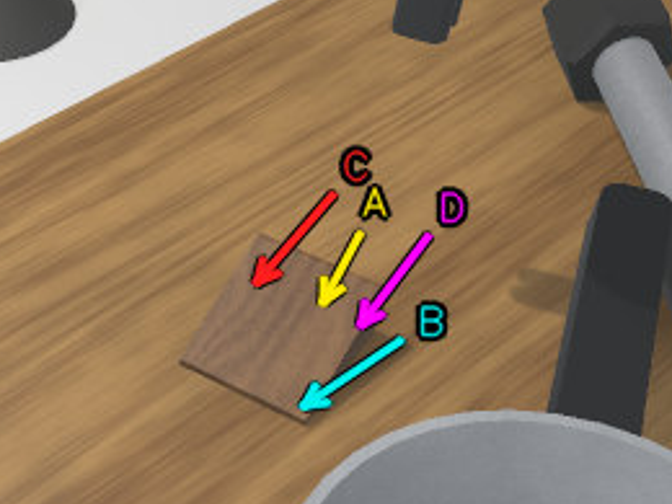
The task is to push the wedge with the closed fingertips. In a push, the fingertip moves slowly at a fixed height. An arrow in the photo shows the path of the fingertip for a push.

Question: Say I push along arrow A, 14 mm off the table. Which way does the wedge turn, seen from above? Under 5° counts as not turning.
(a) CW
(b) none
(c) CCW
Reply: a
